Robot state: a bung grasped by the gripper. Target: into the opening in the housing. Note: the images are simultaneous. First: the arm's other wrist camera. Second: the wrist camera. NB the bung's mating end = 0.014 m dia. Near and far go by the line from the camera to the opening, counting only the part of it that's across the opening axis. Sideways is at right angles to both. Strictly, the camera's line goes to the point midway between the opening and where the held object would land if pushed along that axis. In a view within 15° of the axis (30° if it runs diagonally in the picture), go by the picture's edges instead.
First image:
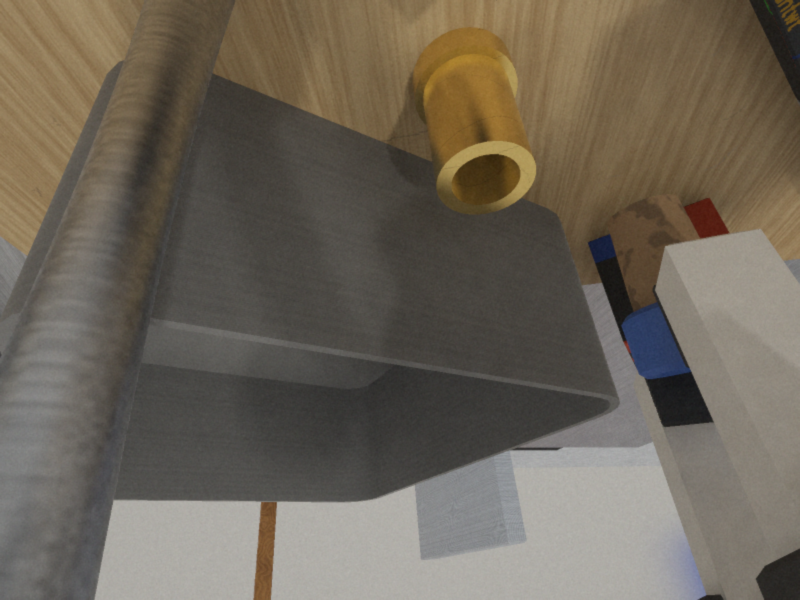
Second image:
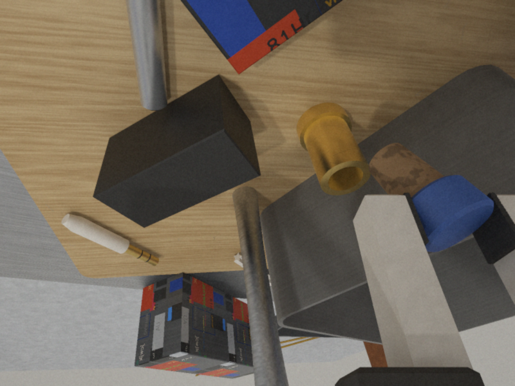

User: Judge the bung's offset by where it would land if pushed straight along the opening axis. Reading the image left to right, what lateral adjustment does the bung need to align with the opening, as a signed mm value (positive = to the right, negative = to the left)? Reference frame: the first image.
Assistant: -25 mm
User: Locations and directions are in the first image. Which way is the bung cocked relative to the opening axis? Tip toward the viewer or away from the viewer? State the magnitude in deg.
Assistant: toward, 14°
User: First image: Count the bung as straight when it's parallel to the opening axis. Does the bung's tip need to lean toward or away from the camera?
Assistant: It needs to lean away from the camera.
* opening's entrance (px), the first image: (485, 181)
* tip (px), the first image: (641, 212)
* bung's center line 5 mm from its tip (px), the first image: (651, 236)
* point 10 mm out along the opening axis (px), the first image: (494, 216)
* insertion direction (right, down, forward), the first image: [-0.07, -0.85, 0.52]
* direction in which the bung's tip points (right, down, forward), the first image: [-0.18, -0.93, 0.33]
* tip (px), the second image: (385, 159)
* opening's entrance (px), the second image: (345, 179)
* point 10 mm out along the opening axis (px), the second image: (353, 197)
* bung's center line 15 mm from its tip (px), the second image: (420, 191)
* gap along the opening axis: 1.6 cm
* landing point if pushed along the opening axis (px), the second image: (367, 127)
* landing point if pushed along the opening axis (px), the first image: (615, 154)
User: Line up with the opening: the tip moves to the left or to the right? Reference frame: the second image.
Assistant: left
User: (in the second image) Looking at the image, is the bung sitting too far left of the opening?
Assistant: No
